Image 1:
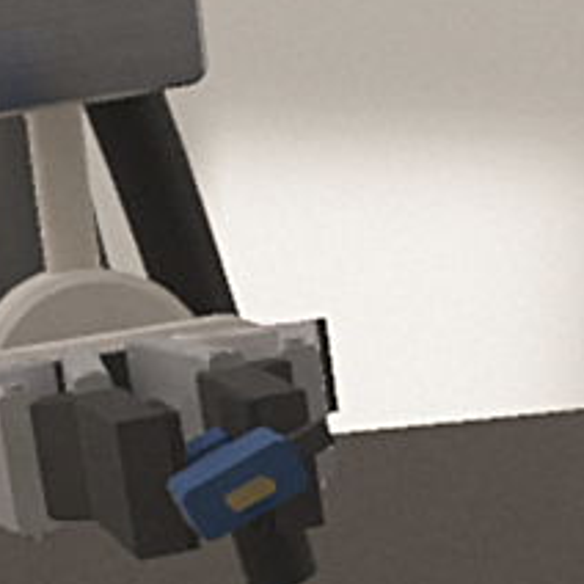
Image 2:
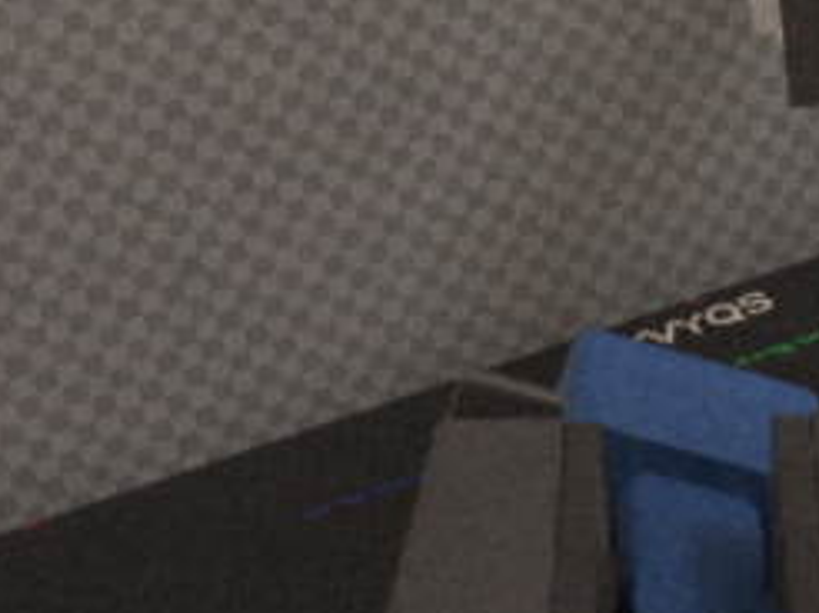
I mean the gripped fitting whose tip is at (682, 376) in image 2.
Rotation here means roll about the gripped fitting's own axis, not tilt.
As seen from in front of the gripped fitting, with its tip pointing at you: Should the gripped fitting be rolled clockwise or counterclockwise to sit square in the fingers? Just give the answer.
Clockwise
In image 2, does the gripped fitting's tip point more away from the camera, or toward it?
Away
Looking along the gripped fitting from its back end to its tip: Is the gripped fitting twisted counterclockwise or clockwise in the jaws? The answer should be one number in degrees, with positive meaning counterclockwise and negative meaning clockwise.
-20
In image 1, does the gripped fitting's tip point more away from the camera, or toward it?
Toward
